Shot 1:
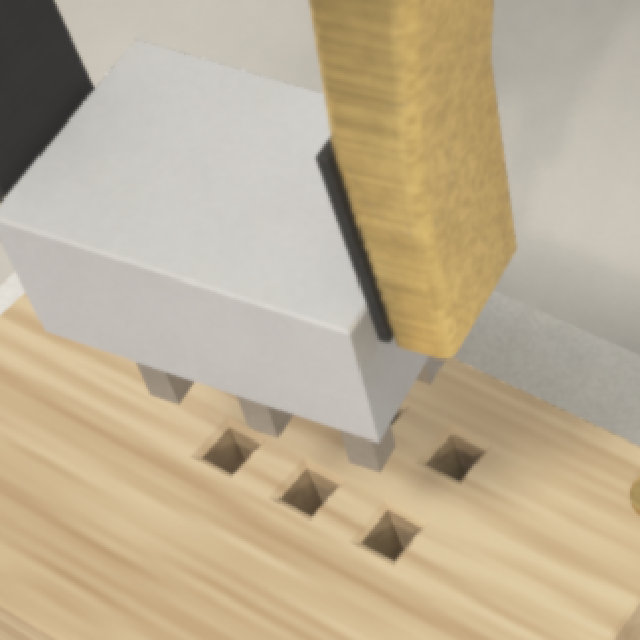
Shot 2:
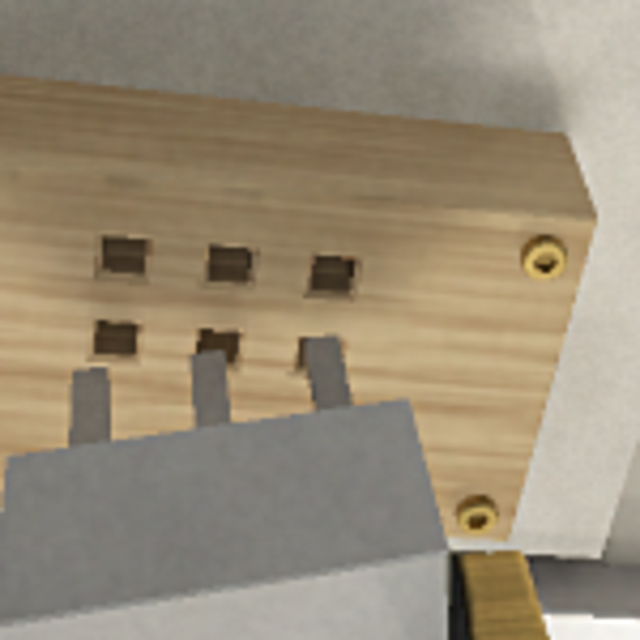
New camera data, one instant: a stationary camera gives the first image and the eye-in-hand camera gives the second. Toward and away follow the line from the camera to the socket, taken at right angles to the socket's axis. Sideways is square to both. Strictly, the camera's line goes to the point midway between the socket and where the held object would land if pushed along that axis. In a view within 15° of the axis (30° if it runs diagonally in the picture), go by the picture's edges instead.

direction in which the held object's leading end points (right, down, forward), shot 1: [-0.03, 0.61, 0.79]
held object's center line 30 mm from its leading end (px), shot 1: [244, 201]
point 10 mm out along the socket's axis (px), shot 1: [320, 399]
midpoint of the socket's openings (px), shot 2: [223, 310]
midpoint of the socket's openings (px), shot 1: [341, 450]
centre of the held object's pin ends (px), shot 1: [299, 376]

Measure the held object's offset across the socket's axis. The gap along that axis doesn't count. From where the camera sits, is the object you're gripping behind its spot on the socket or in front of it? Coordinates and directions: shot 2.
Behind

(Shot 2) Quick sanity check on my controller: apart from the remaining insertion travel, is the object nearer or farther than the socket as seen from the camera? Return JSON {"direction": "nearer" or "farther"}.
{"direction": "farther"}

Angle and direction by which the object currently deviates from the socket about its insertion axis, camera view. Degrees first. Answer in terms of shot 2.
11.0° counterclockwise

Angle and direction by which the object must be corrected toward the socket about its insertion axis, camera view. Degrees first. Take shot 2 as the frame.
11.0° clockwise
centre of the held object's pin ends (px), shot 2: [213, 408]
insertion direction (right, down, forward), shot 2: [-0.07, -0.44, 0.90]
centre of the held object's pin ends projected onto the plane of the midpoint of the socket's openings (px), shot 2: [218, 316]
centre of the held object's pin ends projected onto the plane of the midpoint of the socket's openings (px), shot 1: [332, 455]
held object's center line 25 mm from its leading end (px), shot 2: [229, 604]
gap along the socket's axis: 15 mm

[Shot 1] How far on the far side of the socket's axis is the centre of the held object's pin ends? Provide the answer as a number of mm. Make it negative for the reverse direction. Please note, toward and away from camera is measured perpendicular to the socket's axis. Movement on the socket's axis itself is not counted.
0
